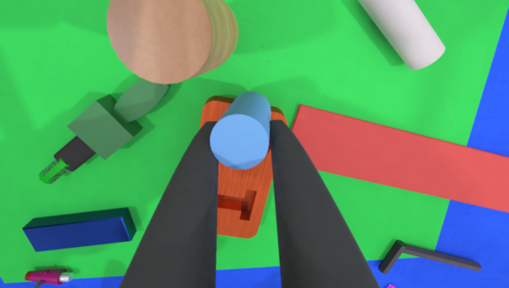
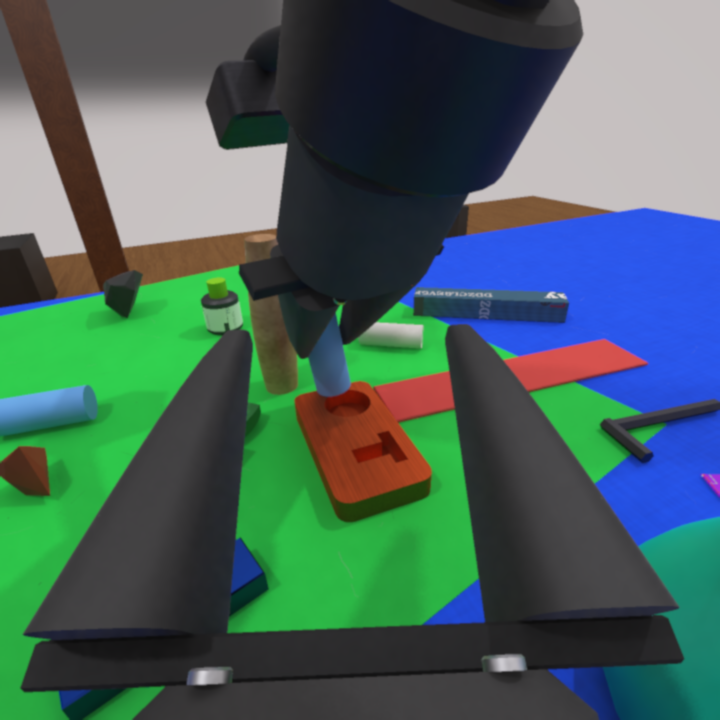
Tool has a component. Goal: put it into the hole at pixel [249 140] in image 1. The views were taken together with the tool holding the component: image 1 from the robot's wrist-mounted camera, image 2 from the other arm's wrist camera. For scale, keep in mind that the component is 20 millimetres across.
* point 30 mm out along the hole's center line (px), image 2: [344, 354]
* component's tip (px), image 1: [251, 111]
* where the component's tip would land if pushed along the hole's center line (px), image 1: [250, 110]
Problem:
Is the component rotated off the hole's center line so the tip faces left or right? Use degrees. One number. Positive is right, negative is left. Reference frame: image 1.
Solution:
7
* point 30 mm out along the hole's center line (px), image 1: [251, 168]
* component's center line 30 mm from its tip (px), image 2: [322, 340]
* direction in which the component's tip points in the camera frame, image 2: [0.16, 0.85, 0.51]
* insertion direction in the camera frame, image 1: [-0.03, -0.39, 0.92]
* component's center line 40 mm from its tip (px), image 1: [241, 137]
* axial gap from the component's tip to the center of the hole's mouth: 1.5 mm
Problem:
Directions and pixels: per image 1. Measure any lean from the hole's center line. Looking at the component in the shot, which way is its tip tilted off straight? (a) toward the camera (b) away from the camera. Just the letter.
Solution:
b
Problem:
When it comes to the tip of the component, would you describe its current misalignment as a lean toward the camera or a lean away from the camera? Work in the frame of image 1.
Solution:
Away
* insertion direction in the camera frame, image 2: [0.03, 0.87, 0.50]
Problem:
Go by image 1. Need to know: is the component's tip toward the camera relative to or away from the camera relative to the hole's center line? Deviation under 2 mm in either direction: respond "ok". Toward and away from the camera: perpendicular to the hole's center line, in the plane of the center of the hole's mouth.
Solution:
toward
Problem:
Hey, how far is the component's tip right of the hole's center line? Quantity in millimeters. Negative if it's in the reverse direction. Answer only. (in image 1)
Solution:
2.3
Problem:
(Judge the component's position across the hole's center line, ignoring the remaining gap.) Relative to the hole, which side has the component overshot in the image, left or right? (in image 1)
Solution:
Right
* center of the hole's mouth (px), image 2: [347, 402]
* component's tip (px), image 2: [333, 386]
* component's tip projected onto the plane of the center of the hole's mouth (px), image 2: [333, 388]
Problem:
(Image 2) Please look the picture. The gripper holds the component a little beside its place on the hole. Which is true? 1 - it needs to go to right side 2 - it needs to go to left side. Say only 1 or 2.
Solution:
1
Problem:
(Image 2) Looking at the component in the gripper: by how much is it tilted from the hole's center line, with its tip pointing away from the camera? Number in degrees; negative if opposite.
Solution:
1
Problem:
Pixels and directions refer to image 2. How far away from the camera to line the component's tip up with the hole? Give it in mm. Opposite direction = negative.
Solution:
-15.4
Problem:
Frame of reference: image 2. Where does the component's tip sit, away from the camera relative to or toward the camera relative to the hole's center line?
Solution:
away
